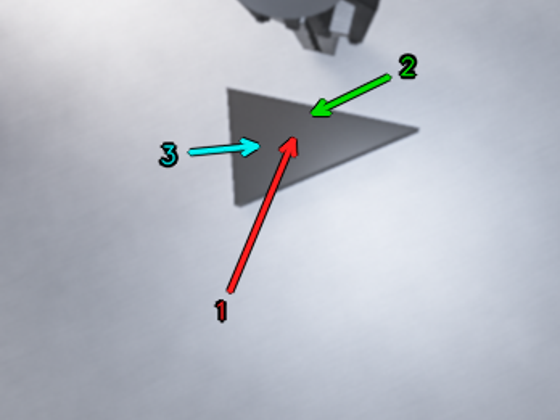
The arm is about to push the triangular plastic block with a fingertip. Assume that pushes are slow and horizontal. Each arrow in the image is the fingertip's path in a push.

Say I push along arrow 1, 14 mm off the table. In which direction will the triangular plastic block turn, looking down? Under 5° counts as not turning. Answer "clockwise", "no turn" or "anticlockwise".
clockwise
